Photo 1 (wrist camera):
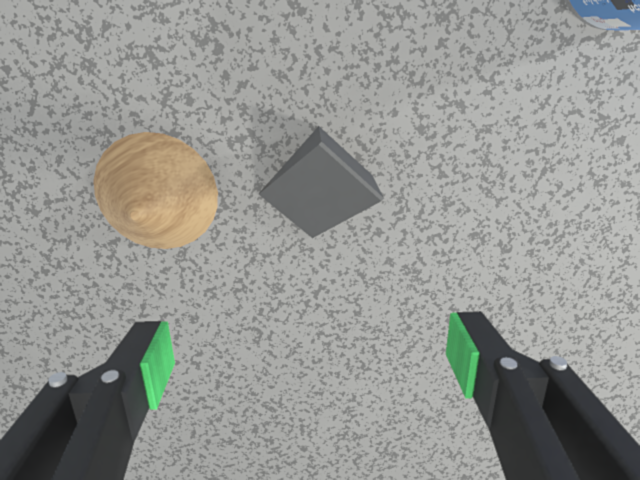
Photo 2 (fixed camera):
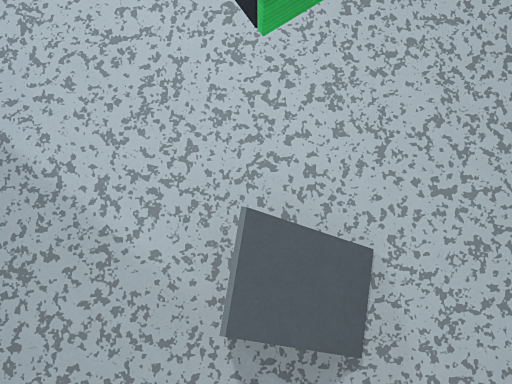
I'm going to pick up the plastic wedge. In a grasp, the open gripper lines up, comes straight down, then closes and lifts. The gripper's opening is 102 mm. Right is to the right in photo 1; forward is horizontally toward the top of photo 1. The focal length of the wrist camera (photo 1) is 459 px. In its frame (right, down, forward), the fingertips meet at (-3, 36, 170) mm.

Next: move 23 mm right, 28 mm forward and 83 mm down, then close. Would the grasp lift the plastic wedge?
No.

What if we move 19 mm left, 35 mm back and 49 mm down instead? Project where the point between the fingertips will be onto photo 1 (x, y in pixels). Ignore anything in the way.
(271, 338)

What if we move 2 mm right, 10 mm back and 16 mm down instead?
(315, 334)

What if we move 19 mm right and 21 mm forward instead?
(363, 287)

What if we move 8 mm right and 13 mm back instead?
(331, 366)

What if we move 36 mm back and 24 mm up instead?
(312, 461)

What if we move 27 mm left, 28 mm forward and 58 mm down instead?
(249, 212)

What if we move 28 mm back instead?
(311, 396)

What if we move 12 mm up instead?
(311, 358)
